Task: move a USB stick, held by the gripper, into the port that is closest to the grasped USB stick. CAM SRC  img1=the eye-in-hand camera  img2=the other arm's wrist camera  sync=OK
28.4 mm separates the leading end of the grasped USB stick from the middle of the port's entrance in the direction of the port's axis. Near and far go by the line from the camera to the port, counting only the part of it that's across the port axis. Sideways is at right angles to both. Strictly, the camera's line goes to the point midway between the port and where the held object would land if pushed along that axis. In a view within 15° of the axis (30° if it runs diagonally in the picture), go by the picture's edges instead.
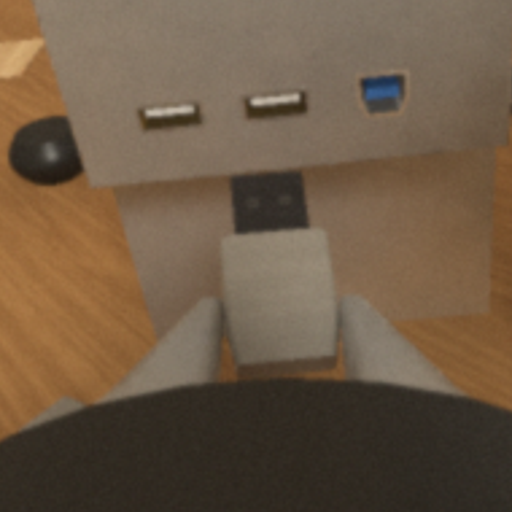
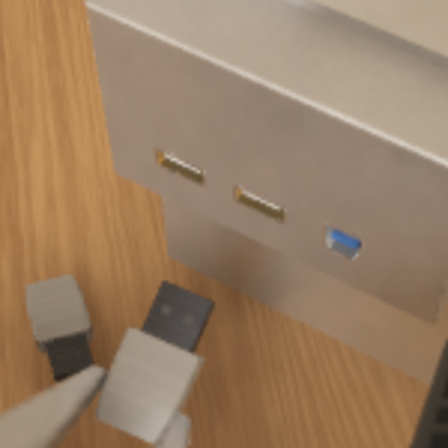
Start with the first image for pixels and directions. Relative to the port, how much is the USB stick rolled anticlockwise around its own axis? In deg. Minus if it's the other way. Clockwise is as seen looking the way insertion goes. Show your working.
Across its leading end, its midline runs from (230, 182) to (301, 176)
Matched to the port, that would run from (230, 184) to (301, 174)
So it's rolled about 6° clockwise
Answer: -6
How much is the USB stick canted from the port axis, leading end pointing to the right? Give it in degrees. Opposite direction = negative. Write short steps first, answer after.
Leading end at (265, 179)
30 mm back along its center line: (284, 349)
If it were straight, that would be at (261, 296)
The difference has a component of 26.0 px to the right
At about 7.03 px/mm, that's 26.0 / 7.03 = 3.7 mm
Its rear end leans asin(3.7 / 30) = 7° that way, so its leading end points to the left
Answer: -7
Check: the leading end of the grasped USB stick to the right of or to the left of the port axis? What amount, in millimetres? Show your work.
Leading end at (265, 179), port at (275, 105)
Gap along the axis ≈ 28.4 mm
Pushed straight in, it lands at (268, 104)
Its miss has a component of 7.0 px to the left
Scale that way ≈ 5.02 px/mm
Offset = 7.0 / 5.02 = 1.4 mm
Answer: left, 1.4 mm
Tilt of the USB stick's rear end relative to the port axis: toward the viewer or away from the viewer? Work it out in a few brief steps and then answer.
If it were straight, the USB stick would be seen about 32° from end-on
It's seen about 58° from end-on
Its rear end leans 58 - 32 = 26° away from the viewer, so its leading end points toward the viewer
Answer: away
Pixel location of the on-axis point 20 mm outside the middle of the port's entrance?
(274, 156)
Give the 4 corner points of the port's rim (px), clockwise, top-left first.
(243, 98), (305, 91), (307, 113), (247, 119)
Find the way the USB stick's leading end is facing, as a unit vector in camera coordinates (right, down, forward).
[-0.11, -0.86, 0.49]
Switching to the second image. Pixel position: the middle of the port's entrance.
(259, 204)
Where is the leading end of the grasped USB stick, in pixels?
(189, 291)
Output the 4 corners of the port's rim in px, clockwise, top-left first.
(236, 187), (283, 209), (282, 222), (236, 200)
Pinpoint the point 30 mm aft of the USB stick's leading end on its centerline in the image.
(134, 418)
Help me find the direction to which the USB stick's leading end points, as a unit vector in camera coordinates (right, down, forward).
[0.40, -0.92, 0.02]
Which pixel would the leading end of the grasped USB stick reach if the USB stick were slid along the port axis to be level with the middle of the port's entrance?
(254, 201)
